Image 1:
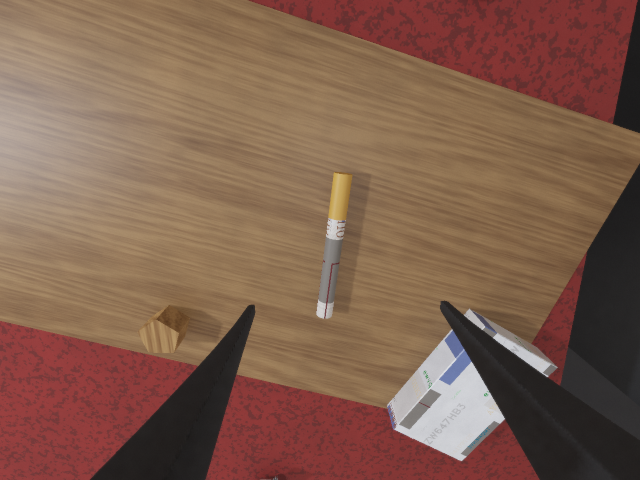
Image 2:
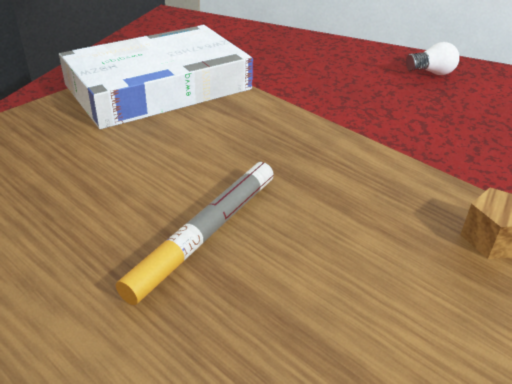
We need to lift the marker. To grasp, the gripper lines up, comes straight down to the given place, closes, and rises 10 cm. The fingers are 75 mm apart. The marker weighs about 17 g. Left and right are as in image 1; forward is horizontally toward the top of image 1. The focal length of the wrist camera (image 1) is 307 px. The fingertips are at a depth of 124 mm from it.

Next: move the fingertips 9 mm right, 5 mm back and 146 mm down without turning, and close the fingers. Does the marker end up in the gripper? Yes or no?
No

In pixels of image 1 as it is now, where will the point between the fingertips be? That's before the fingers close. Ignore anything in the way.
(343, 223)
